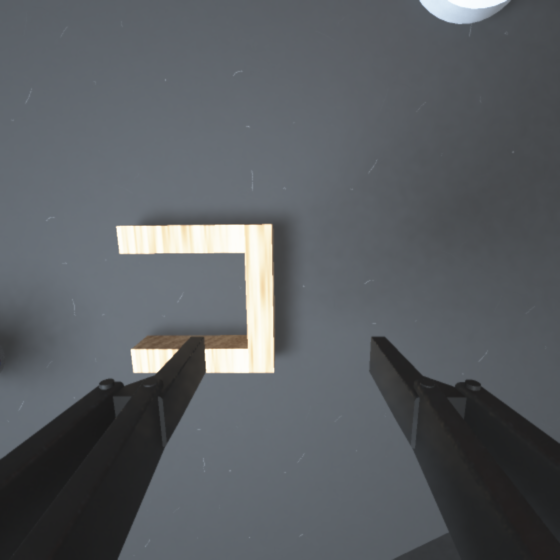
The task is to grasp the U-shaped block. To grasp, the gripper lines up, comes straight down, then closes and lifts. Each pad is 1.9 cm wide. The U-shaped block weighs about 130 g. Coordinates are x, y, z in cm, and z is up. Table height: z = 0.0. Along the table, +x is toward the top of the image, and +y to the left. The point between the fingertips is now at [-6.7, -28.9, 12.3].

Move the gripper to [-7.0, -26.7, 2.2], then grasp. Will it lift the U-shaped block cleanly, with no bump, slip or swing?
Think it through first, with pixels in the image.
Open fingertips: [211, 304] and [310, 303]
Their height above the table: 2.2 cm
Way in: clear.
The fingers overlap it by 0.9 cm from their tips.
Width at the pads: 2.0 cm
Once gripped, the pads press on it head-on.
Weight: about 130 g
Center of mass: [218, 297], 3.8 cm horizontally from the middle of where it's gripped
The pads can hold that.
Answer: Yes.
